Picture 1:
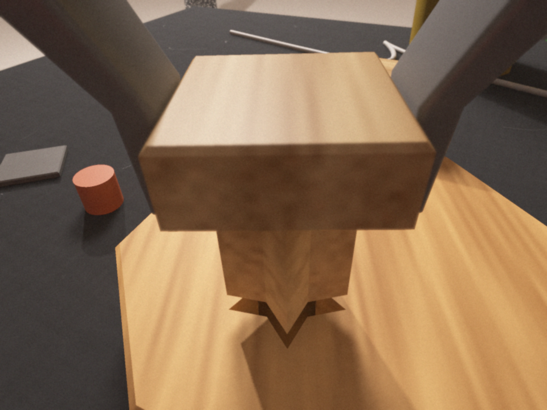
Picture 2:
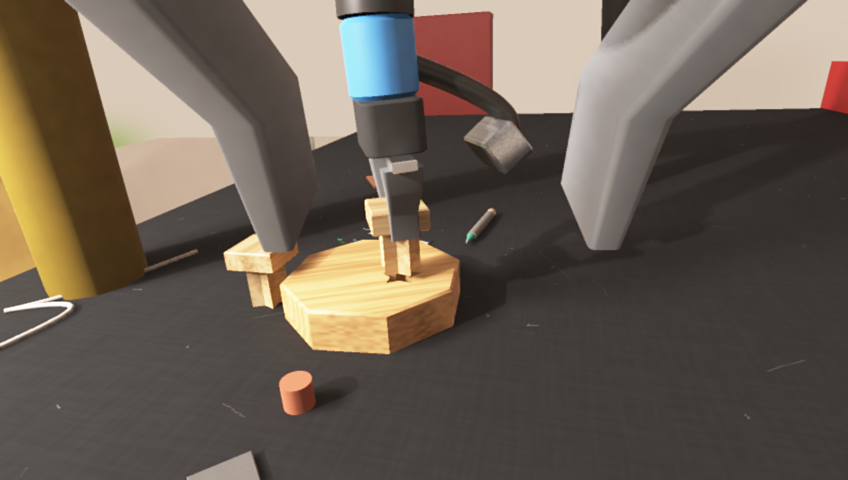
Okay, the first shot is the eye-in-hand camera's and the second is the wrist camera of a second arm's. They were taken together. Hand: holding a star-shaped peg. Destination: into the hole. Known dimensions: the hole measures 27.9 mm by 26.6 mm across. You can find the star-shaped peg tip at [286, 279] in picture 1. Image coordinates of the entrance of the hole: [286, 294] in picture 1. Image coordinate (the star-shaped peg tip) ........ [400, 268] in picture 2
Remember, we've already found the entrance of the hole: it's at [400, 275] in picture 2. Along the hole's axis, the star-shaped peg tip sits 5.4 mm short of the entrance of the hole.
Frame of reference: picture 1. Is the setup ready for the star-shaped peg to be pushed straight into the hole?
Yes. It's lined up and straight, so guide it straight in.
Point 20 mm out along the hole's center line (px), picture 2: [399, 249]
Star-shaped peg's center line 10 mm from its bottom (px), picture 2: [399, 255]
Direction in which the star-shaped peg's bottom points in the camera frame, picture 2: [0.05, 0.93, 0.37]
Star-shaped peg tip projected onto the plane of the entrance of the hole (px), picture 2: [400, 275]
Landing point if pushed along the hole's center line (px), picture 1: [286, 294]
